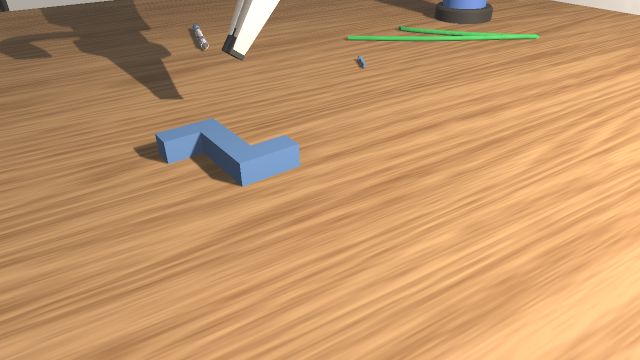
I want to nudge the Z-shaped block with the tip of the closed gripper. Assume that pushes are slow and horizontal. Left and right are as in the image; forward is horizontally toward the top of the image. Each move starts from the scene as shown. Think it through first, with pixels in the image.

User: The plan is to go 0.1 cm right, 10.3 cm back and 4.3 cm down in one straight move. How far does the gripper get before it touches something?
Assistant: Path of the gripper's tip: (231, 55) to (216, 156)
Height above the table: 5.6 cm to 1.3 cm
After 8.8 cm, a finger hits the Z-shaped block at (223, 131).
Answer: About 8.8 cm

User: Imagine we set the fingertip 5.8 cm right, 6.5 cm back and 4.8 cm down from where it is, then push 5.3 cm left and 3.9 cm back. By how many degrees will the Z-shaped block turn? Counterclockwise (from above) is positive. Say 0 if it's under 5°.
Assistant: Center of mass: (226, 149)
Path: (299, 138) to (223, 163)
Looking along the push, its line passes 1.6 cm left of the center of mass.
Pushing on the left turns it clockwise.
Answer: -23
